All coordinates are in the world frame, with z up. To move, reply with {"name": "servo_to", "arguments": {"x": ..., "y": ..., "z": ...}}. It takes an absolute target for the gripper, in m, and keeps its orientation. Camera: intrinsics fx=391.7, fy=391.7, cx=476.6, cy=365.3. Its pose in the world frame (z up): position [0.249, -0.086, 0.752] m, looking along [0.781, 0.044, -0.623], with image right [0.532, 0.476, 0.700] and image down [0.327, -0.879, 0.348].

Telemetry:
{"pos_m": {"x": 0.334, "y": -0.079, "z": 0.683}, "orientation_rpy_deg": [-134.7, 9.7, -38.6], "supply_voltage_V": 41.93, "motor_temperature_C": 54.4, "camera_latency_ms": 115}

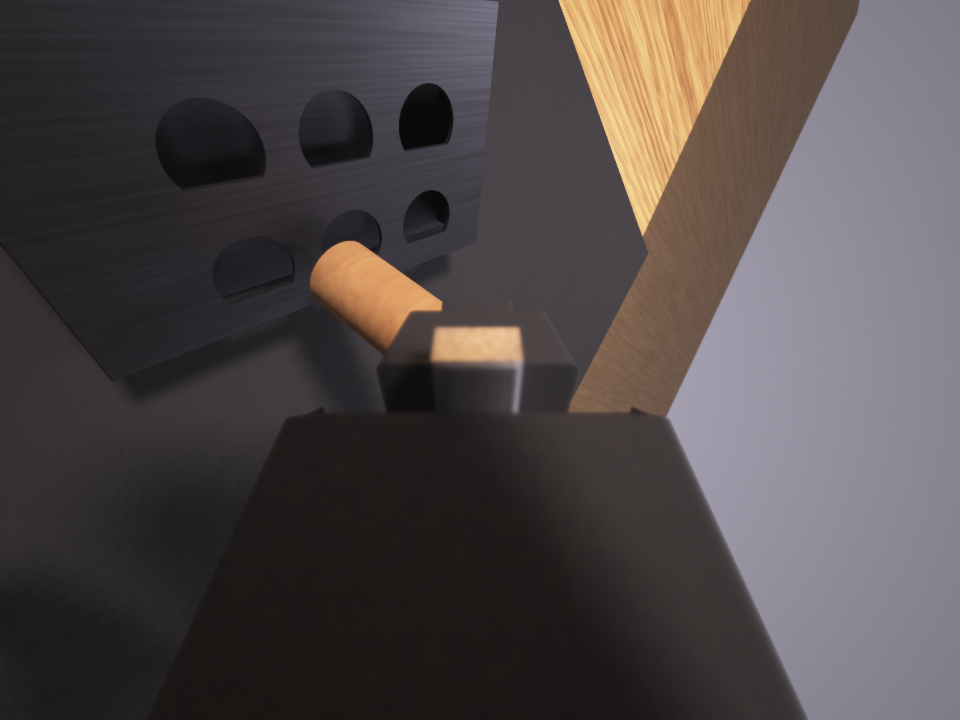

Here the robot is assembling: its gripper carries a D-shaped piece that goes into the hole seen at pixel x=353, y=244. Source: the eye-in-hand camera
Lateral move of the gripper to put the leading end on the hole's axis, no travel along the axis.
{"name": "servo_to", "arguments": {"x": 0.341, "y": -0.069, "z": 0.683}}
